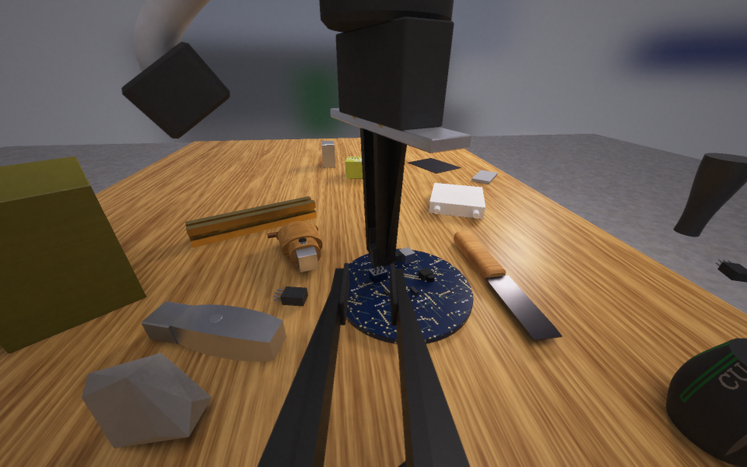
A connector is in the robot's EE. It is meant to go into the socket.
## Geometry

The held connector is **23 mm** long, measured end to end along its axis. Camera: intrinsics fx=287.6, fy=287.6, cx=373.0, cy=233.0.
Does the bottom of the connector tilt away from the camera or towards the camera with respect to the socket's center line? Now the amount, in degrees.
Can't tell exactly from this view: somewhere between 6° towards and 22° away. I'd look again from closer, or from another side.
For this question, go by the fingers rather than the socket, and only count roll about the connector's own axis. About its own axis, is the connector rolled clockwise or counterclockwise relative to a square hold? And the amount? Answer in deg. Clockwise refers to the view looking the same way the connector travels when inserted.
Can't tell exactly from this view: somewhere between 18° clockwise and 19° counterclockwise. A closer look or another angle would help.
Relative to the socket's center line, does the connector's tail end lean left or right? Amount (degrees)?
Can't tell exactly from this view: somewhere between 18° left and 10° right. I'd look again from closer, or from another side.
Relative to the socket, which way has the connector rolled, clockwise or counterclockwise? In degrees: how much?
Can't tell exactly from this view: probably between 13° clockwise and 24° counterclockwise. A closer look or another angle would help.
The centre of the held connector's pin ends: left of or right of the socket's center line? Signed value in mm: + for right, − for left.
1
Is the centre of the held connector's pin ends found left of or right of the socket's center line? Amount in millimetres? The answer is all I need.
1 mm right
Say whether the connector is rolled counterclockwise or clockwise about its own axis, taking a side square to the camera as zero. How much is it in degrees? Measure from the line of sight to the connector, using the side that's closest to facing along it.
Can't tell exactly from this view: somewhere between 0° and 37° counterclockwise. I'd look again from closer, or from another side.
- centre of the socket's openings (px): (378, 270)
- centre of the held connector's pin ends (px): (379, 269)
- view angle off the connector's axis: 51°
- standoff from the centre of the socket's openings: 2 mm
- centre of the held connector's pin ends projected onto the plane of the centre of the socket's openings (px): (379, 271)
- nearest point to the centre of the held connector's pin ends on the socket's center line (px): (378, 268)
